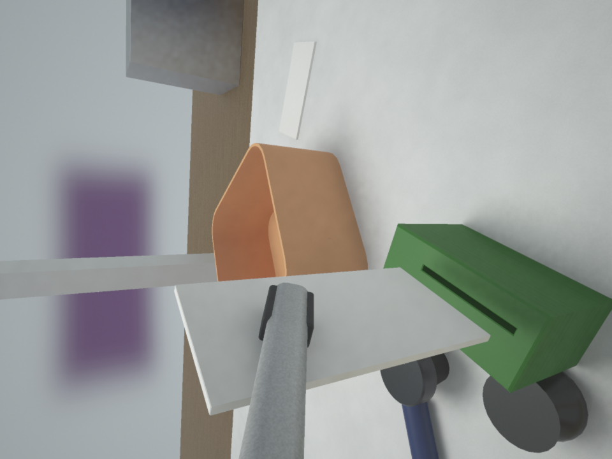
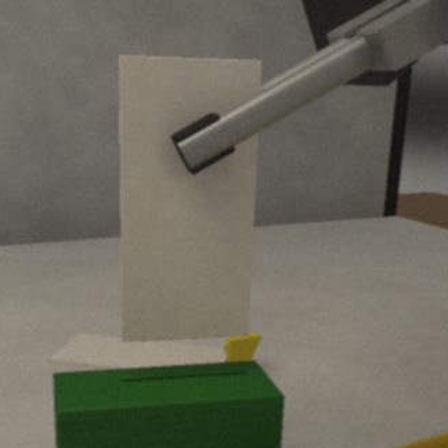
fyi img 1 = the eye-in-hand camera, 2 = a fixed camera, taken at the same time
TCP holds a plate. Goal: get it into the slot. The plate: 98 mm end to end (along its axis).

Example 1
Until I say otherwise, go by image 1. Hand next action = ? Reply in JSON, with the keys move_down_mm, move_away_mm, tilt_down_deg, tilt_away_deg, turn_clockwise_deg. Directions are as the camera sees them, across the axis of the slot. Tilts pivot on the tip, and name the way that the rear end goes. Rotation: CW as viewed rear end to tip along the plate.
{"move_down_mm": -0.1, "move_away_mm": 0.0, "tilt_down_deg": 0, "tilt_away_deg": 0, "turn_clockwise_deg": 0}
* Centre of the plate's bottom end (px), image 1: [438, 299]
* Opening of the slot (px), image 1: [462, 295]
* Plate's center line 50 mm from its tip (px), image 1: [337, 314]
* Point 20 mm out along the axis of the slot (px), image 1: [430, 300]
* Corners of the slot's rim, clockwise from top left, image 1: [423, 264], [516, 328], [512, 334], [421, 270]
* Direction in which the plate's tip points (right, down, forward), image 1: [0.87, 0.00, 0.50]
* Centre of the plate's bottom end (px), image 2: [186, 338]
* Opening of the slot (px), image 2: [185, 375]
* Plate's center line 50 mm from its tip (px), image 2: [188, 203]
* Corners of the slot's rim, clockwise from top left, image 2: [121, 378], [244, 370], [247, 373], [122, 381]
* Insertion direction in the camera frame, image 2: [-0.03, 0.95, 0.32]
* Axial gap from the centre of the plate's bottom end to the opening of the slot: 15 mm
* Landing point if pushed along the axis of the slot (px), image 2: [185, 375]
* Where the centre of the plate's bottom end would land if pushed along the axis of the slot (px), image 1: [462, 295]

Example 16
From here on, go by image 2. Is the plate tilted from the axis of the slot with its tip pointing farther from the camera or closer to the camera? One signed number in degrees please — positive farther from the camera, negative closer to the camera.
0
